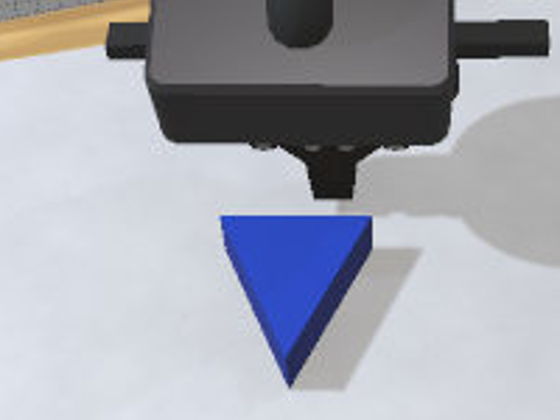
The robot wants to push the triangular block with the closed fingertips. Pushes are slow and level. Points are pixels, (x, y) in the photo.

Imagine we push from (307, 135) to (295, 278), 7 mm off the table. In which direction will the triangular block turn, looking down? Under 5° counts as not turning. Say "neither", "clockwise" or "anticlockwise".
neither
